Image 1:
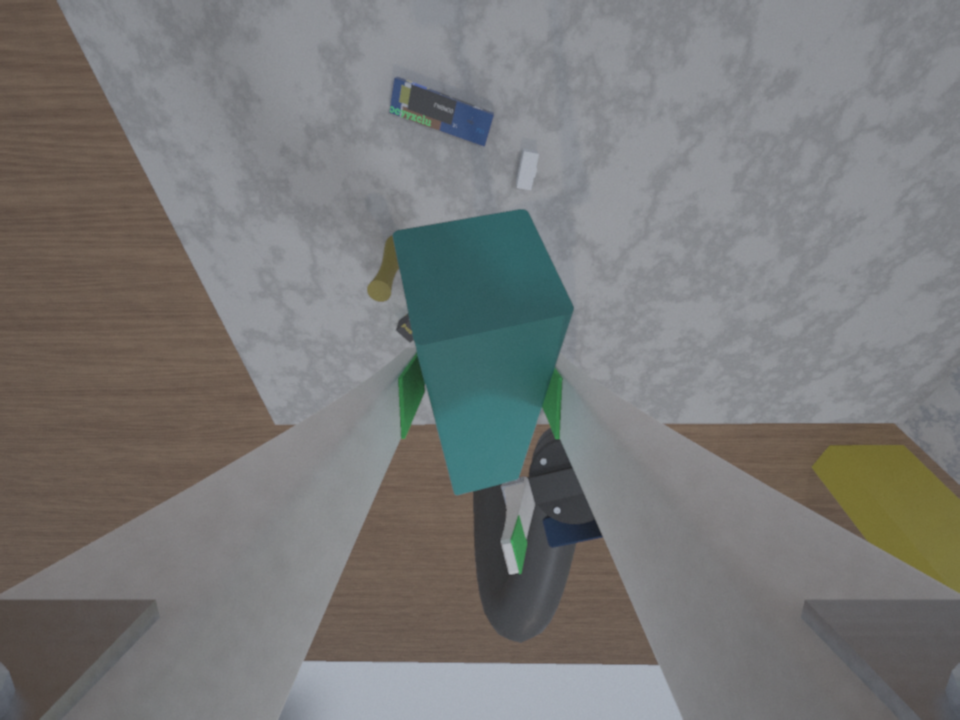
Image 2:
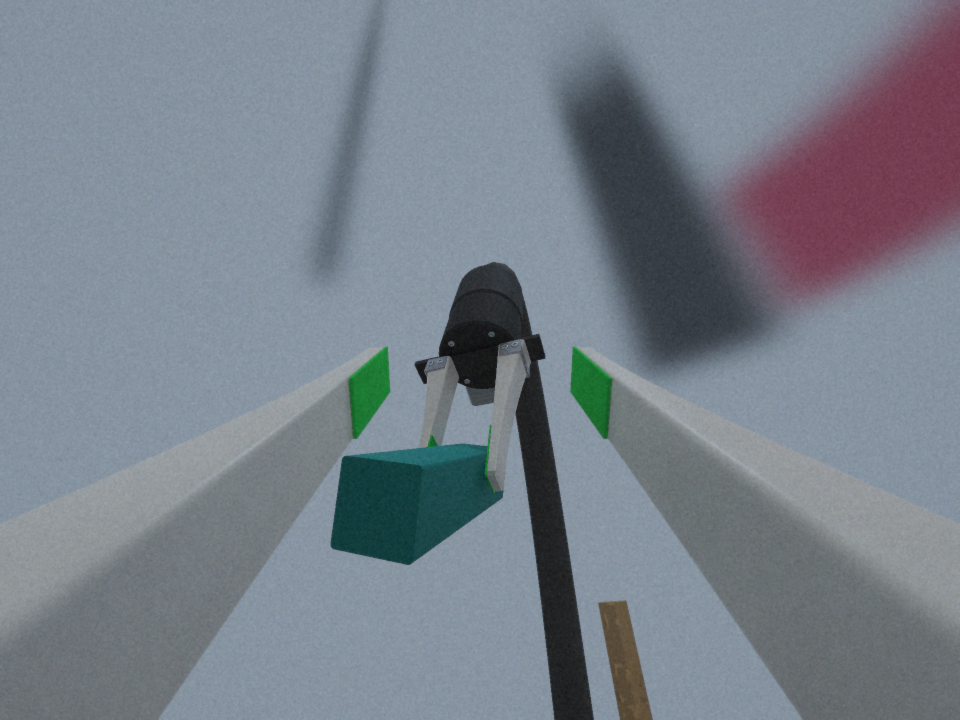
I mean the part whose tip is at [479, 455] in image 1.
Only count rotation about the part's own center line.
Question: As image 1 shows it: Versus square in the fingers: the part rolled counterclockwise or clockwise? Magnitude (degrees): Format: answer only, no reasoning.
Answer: Counterclockwise, 14°
